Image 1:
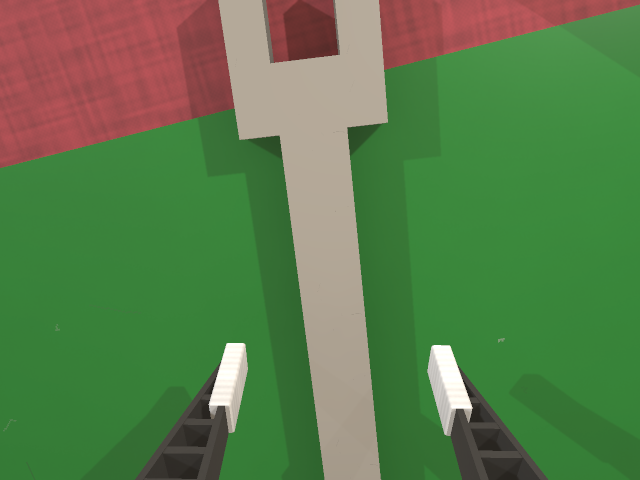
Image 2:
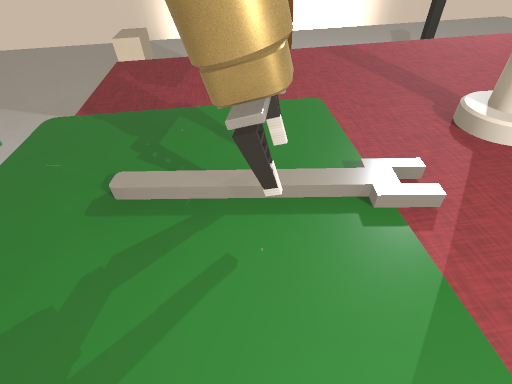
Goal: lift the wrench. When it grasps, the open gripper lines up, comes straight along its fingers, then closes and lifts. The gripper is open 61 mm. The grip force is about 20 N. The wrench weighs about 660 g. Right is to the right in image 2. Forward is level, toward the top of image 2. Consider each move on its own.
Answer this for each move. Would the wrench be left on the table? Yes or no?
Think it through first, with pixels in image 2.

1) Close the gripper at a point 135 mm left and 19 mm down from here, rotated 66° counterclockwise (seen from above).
Open fingertips: (95, 177) and (141, 200)
Their height above the table: 6 mm
Way in: clear.
The fingers overlap it by 8 mm from their tips.
They only catch its edge, so the first finger pushes it aside.
Answer: Yes

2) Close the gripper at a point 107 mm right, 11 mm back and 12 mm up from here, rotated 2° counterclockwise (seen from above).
Open fingertips: (441, 182) and (412, 134)
Their height above the table: 37 mm
Way in: clear.
Between the pads: nothing. They close 24 mm short of it.
Answer: Yes

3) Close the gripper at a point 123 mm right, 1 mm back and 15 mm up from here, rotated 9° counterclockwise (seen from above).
Open fingertips: (423, 126) and (466, 169)
Their height above the table: 39 mm
Way in: clear.
Between the pads: nothing. They close 26 mm short of it.
Answer: Yes

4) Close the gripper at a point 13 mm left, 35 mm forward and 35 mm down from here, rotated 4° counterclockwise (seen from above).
Open fingertips: (260, 194) and (263, 156)
Their height above the table: -10 mm
Way in: a finger hits the wrench at (245, 175).
Answer: Yes
